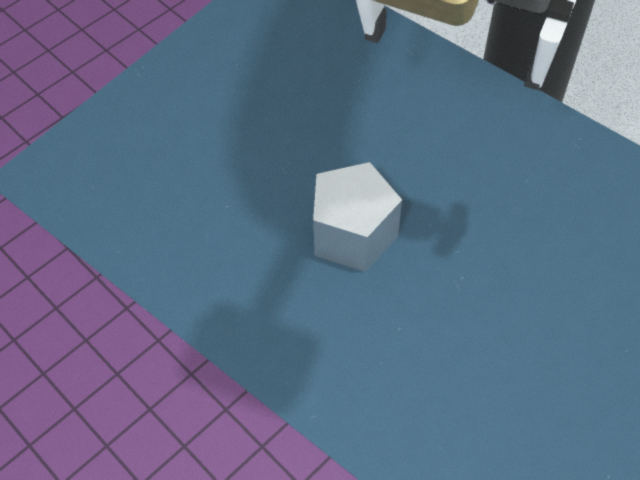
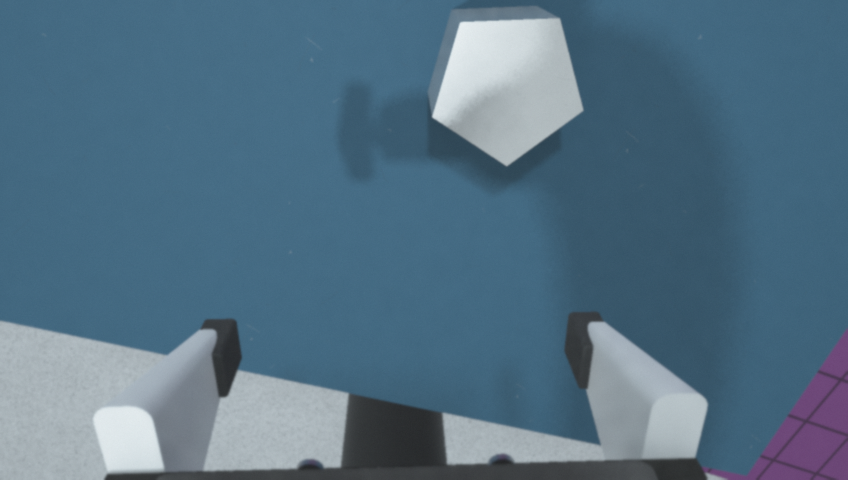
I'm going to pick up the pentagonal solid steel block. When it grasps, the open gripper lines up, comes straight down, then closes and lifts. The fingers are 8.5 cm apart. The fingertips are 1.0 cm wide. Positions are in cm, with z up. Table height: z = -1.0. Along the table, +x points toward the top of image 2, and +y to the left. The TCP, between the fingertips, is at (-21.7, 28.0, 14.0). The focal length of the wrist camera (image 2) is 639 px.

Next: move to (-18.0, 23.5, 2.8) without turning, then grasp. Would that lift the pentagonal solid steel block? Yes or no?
Yes
